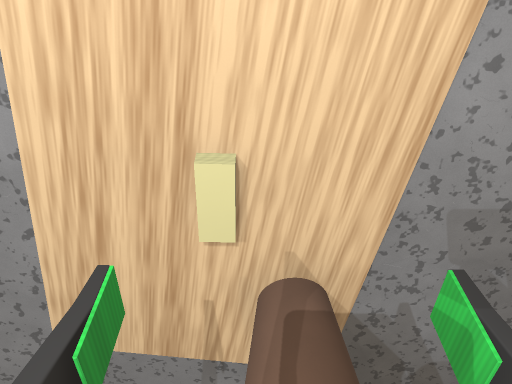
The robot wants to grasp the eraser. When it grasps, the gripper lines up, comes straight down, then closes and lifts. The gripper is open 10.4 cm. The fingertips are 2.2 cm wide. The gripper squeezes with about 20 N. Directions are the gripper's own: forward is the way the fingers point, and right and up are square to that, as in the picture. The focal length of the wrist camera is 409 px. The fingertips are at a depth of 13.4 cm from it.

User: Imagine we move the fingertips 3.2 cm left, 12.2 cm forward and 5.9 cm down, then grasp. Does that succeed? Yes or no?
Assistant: Yes

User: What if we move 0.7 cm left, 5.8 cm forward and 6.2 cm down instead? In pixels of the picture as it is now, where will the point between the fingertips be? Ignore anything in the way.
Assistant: (254, 287)

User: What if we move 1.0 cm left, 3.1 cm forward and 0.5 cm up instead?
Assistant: (249, 220)
